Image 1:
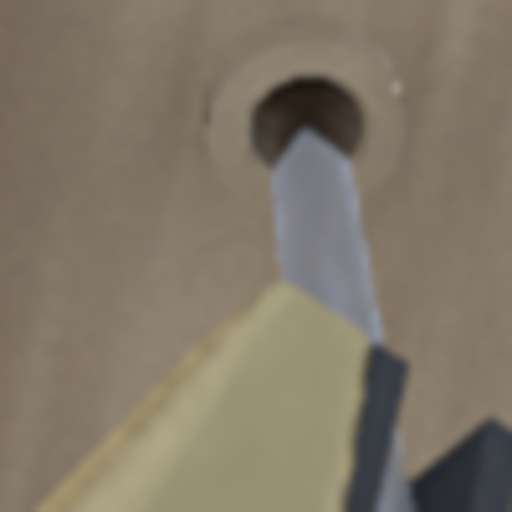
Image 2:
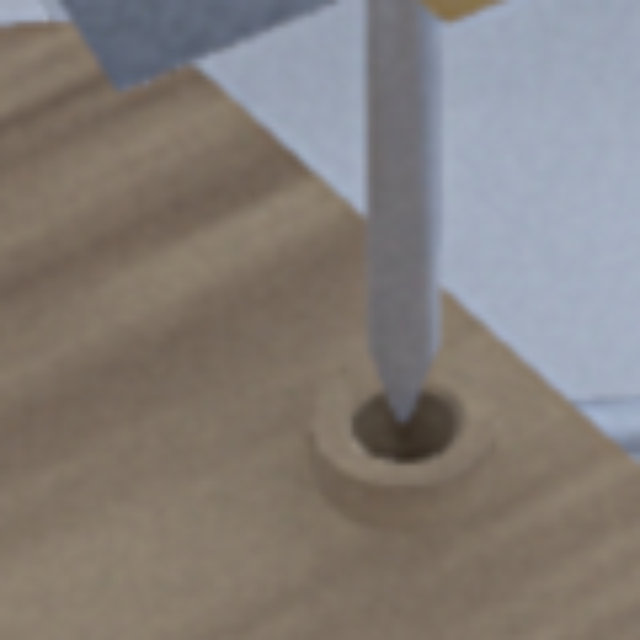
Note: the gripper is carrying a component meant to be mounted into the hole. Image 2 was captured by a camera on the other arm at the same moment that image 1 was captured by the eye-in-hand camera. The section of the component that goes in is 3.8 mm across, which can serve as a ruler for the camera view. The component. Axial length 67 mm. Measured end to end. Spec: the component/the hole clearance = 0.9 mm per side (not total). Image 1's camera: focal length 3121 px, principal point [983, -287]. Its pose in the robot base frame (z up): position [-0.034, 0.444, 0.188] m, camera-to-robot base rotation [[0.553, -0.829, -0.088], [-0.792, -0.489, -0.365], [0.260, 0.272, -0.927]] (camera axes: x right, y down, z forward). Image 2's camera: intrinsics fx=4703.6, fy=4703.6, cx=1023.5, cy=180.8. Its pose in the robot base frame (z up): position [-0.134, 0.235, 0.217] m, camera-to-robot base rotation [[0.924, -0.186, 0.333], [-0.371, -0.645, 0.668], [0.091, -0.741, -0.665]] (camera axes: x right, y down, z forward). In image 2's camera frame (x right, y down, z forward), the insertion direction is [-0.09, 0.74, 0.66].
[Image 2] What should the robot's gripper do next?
It's lined up and straight, so guide it straight in.
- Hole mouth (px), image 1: [307, 131]
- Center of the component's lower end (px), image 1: [305, 134]
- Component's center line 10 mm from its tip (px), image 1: [318, 219]
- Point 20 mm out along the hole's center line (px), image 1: [334, 312]
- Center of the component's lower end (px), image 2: [402, 418]
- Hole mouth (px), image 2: [405, 420]
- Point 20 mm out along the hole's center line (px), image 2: [406, 134]
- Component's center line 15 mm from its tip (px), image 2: [403, 207]
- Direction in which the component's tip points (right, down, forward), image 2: [-0.09, 0.74, 0.66]
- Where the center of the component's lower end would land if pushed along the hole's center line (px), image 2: [402, 420]
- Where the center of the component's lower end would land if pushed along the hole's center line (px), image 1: [305, 133]
